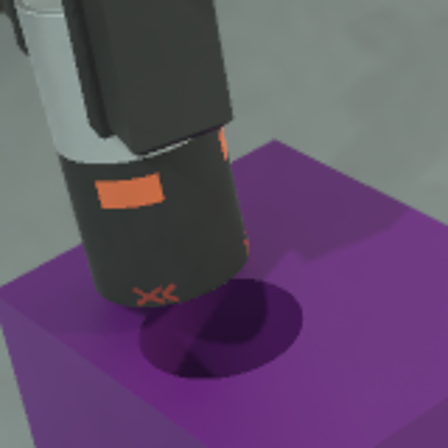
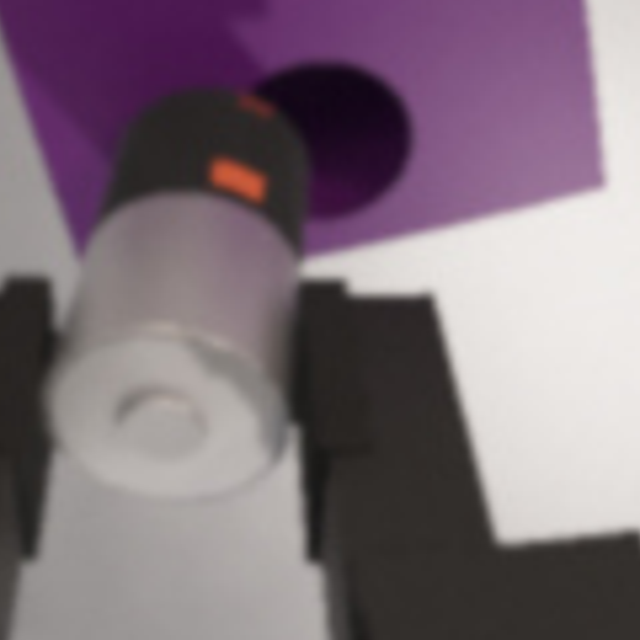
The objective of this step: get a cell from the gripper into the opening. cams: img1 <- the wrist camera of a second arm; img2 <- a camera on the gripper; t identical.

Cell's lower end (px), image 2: (212, 168)
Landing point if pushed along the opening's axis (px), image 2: (212, 153)
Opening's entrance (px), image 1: (220, 327)
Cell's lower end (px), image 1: (172, 266)
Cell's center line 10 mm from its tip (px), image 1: (158, 212)
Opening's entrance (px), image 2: (319, 144)

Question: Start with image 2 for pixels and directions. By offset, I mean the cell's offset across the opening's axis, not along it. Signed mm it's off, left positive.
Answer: 14.9 mm

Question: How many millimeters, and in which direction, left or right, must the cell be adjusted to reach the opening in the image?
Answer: 14.9 mm, right
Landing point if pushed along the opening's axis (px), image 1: (176, 286)

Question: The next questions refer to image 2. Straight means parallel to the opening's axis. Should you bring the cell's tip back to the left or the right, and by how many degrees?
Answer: The left, 6°

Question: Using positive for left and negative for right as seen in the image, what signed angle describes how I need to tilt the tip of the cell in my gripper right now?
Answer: 6°
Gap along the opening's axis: 4.0 mm
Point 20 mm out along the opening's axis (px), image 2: (332, 225)
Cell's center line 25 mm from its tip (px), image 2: (191, 279)
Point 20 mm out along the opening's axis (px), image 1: (200, 221)
